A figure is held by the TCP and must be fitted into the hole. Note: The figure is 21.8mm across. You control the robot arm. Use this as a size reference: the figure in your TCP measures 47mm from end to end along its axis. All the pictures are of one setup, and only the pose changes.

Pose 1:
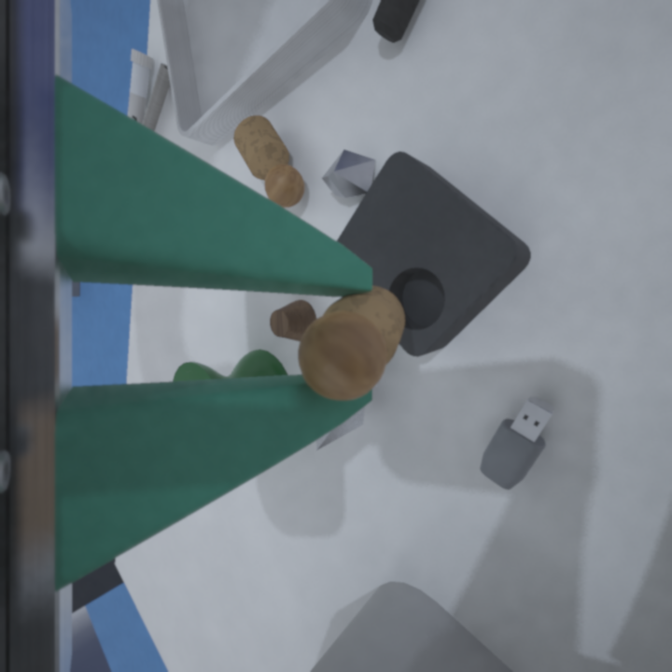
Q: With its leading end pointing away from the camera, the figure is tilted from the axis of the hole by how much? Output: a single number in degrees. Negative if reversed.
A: 23

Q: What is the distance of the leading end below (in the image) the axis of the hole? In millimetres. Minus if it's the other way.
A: 5

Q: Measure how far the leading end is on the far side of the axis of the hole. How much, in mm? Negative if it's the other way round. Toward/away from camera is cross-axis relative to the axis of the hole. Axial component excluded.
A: 5

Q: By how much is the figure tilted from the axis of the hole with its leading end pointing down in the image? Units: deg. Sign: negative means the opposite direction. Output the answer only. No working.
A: -10
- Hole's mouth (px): [414, 299]
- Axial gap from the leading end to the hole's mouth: 23 mm

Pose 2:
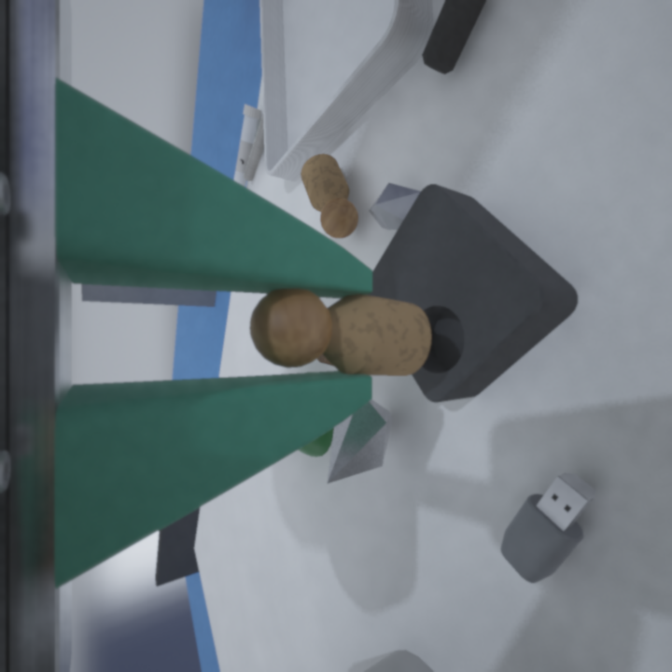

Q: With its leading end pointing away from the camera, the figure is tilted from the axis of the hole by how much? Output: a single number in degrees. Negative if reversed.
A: 0

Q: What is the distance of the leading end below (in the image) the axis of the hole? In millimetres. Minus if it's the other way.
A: 0

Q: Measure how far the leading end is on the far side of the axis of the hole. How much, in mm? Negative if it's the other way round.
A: -2

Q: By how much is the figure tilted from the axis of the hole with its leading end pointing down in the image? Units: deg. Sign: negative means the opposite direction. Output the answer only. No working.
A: 5
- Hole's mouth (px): [435, 339]
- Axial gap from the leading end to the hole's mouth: 17 mm

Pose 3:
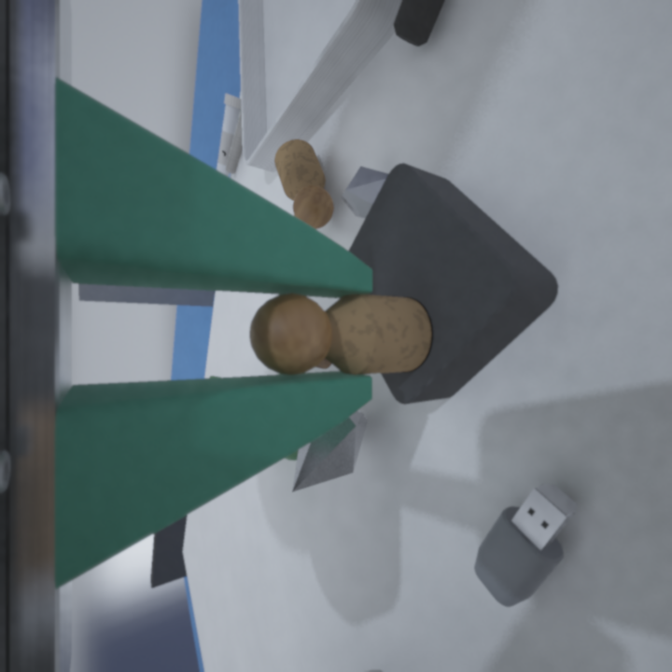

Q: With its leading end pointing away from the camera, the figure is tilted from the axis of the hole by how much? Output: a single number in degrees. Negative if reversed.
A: 0

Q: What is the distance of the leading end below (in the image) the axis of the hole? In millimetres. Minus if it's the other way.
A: 0

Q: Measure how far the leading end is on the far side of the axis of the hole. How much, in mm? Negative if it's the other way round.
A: 0

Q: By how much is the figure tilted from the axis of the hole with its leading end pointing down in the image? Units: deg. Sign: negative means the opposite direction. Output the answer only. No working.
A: 0
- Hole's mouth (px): [404, 334]
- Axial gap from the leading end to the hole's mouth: 0 mm

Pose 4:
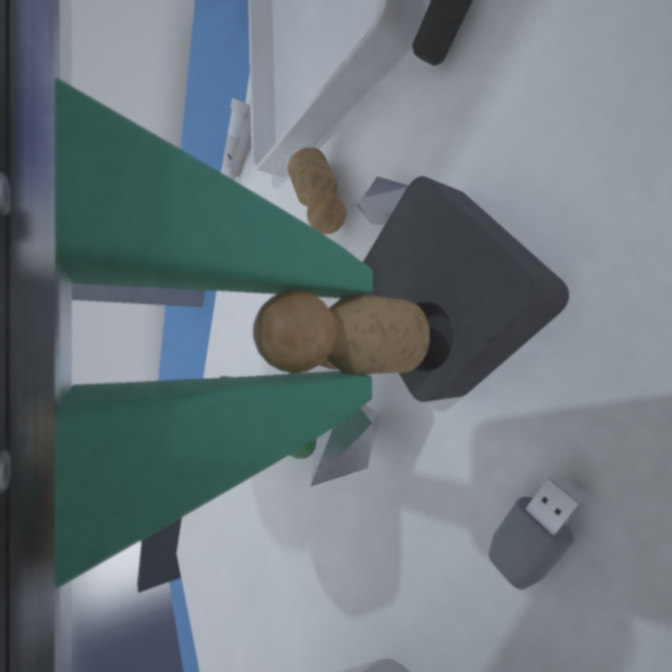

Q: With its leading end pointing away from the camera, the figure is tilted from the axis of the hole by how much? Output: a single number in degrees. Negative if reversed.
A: 3

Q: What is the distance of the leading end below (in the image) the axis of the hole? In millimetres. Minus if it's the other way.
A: 0

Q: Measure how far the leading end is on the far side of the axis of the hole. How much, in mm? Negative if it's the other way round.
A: 0

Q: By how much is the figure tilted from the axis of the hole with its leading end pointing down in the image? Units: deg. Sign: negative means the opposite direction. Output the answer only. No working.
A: 1
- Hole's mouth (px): [423, 336]
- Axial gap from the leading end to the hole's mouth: 10 mm

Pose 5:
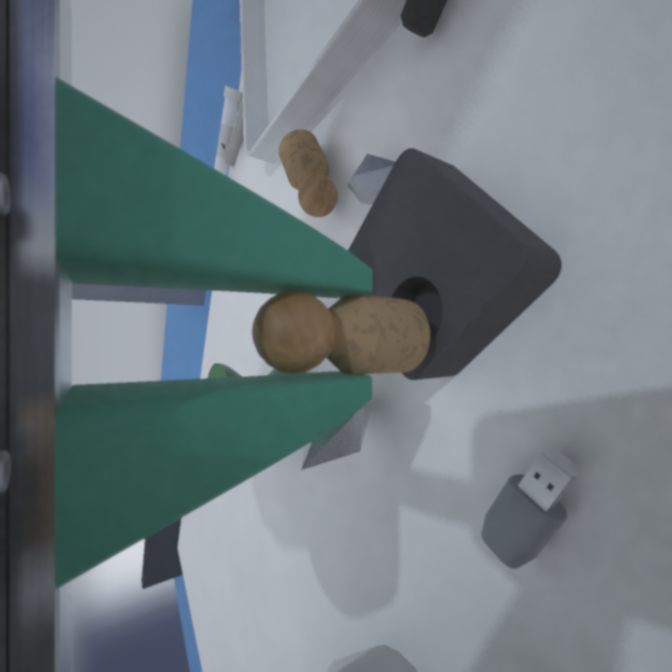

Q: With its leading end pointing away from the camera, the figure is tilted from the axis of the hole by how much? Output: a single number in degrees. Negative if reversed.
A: 2

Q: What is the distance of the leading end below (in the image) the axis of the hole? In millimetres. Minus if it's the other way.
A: 7

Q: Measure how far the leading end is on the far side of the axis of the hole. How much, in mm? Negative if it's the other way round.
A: 0

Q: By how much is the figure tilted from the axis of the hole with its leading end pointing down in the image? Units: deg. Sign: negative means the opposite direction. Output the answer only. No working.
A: 2
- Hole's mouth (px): [413, 312]
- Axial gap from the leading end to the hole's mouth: 5 mm

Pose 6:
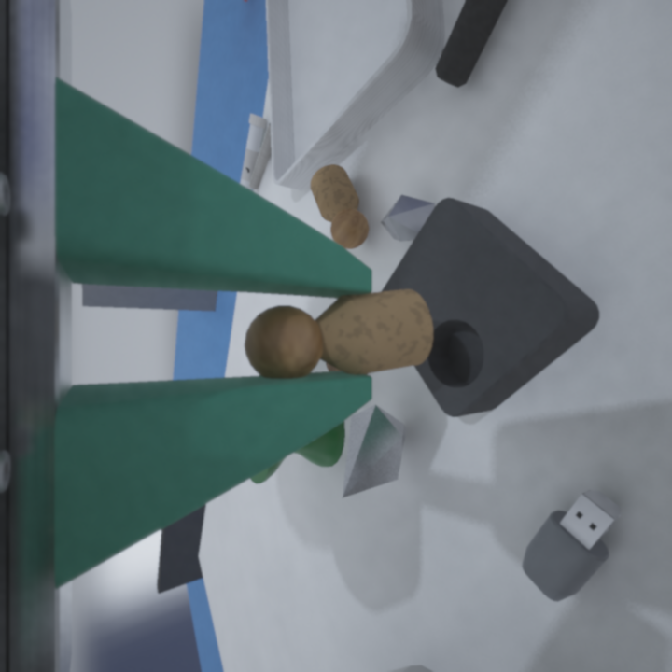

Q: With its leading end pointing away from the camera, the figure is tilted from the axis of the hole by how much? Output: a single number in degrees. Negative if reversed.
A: -13

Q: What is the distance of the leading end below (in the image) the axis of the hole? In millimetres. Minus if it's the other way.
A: -8

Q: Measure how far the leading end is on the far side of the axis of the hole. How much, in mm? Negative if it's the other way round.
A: -3

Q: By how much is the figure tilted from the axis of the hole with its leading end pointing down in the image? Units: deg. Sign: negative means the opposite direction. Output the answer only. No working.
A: -7
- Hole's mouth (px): [453, 353]
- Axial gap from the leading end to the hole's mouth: 22 mm

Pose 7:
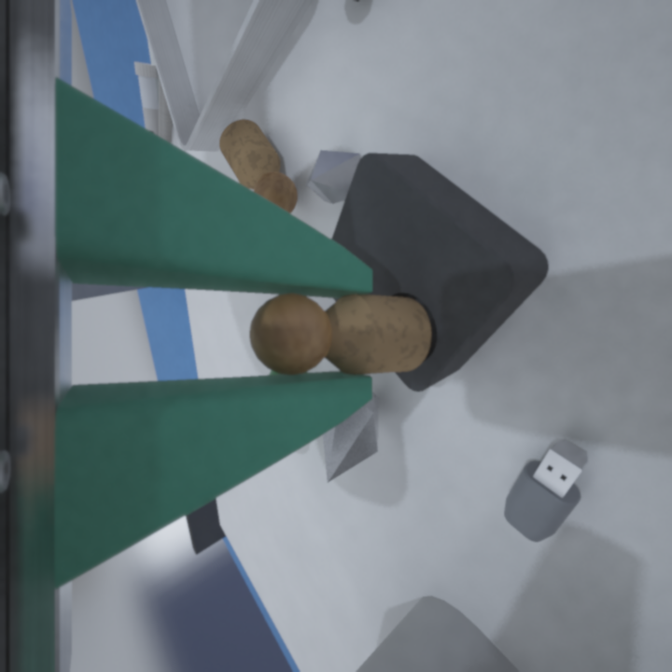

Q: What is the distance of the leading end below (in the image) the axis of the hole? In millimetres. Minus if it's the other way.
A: 1

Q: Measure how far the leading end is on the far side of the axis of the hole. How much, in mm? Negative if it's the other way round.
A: -1

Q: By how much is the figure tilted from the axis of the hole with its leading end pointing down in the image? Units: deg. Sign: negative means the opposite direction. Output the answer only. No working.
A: 16
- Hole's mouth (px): [406, 328]
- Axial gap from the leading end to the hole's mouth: 3 mm

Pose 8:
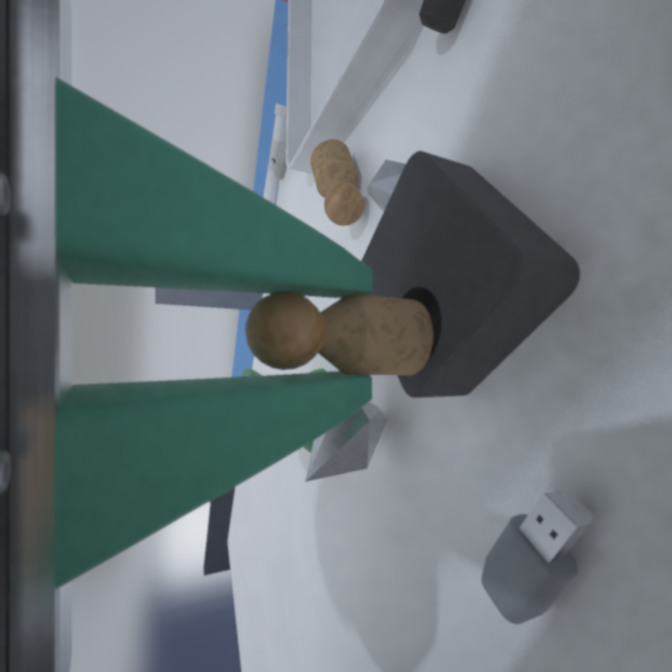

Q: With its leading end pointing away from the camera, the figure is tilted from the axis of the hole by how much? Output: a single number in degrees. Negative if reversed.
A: 0

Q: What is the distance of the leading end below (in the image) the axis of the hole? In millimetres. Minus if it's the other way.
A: 4

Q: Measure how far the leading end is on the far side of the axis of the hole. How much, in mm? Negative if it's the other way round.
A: 1

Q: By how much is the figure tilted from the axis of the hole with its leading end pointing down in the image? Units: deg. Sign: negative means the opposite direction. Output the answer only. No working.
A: 0
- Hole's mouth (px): [415, 325]
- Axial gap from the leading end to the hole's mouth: 1 mm
